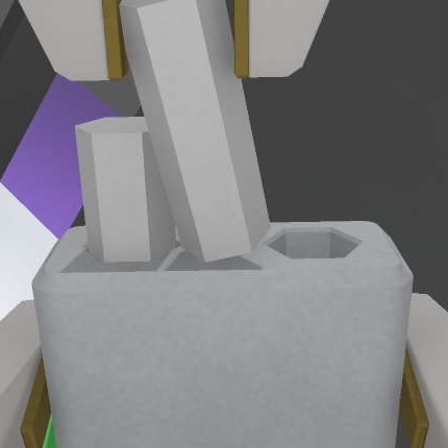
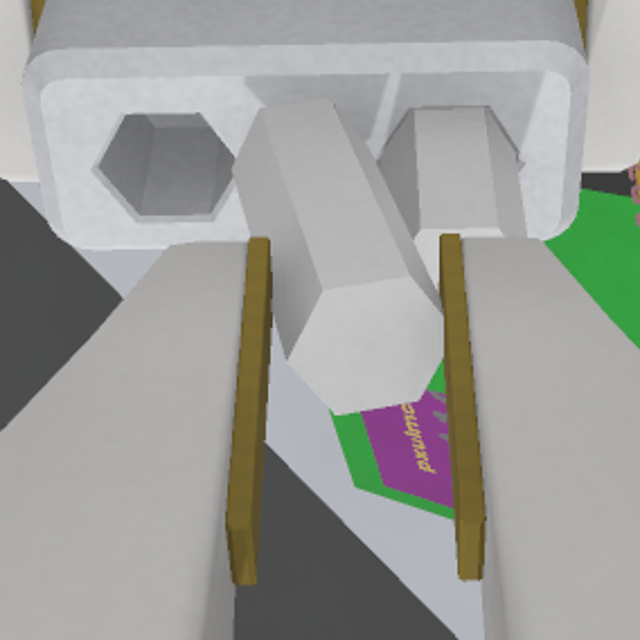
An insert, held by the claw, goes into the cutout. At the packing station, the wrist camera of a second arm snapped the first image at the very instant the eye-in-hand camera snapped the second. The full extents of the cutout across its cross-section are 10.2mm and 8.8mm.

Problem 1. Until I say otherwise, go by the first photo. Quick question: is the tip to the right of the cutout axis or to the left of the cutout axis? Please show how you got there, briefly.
Tip at (226, 237), cutout at (312, 242)
Gap along the axis ≈ 1.3 mm
Pushed straight in, it lands at (226, 248)
Its miss has a component of 86.0 px to the left
Scale that way ≈ 9.23 px/mm
Offset = 86.0 / 9.23 = 9.3 mm
So: left

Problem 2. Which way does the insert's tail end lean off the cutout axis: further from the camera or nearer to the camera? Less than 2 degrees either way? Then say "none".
nearer

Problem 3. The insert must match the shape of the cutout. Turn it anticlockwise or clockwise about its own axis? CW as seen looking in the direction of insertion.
clockwise

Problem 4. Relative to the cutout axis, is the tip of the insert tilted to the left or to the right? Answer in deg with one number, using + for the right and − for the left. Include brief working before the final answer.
Tip at (226, 237)
20 mm back along its center line: (180, 48)
If it were straight, that would be at (222, 37)
The difference has a component of 39.3 px to the left
At about 10.75 px/mm, that's 39.3 / 10.75 = 3.7 mm
Its tail end leans asin(3.7 / 20) = 11° that way, so its tip points to the right
So: 11

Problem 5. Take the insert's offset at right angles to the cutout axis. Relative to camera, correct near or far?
Far

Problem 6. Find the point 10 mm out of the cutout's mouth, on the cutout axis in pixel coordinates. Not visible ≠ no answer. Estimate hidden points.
(316, 150)

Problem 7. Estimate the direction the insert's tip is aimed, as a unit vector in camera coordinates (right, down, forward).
[0.21, 0.80, 0.56]

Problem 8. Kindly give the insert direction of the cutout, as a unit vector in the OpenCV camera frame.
[0.02, 0.90, 0.44]

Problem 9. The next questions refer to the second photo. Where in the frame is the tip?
(300, 158)

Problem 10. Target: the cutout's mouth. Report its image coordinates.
(168, 168)

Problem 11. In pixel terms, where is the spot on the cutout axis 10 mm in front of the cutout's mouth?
(154, 256)

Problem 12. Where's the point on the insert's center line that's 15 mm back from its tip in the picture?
(339, 261)

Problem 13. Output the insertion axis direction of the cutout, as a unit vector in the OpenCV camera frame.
[-0.01, -0.64, 0.76]

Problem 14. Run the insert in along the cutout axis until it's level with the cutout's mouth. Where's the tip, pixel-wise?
(300, 148)

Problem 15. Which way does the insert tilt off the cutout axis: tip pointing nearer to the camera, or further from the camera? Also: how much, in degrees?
11 degrees further
